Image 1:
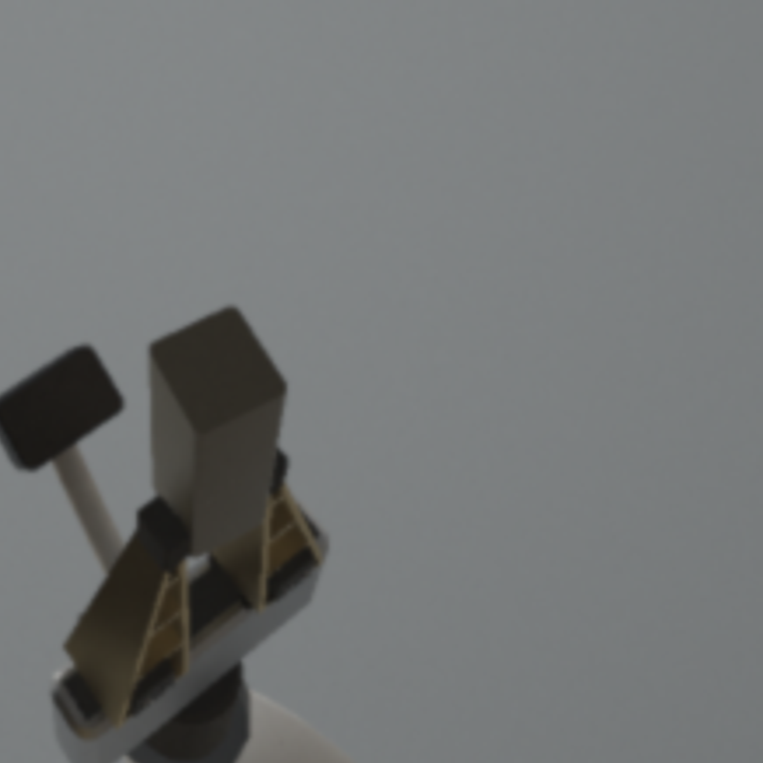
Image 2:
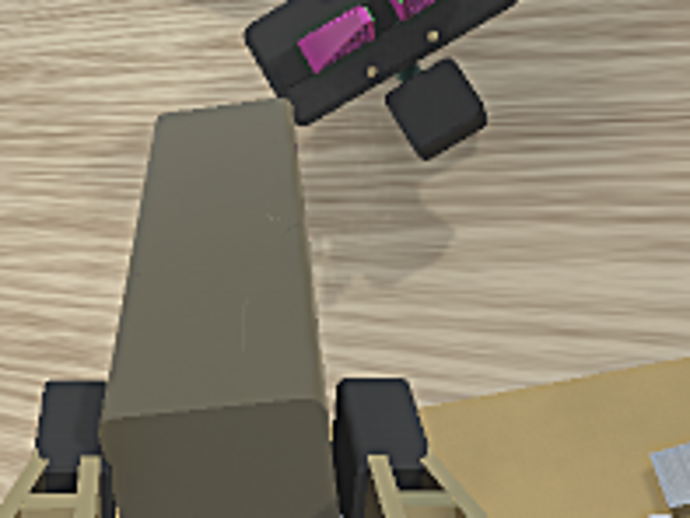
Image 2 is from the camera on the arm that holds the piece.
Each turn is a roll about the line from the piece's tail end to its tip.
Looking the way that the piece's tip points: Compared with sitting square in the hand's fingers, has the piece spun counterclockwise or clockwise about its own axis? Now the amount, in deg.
Counterclockwise, 9.7°
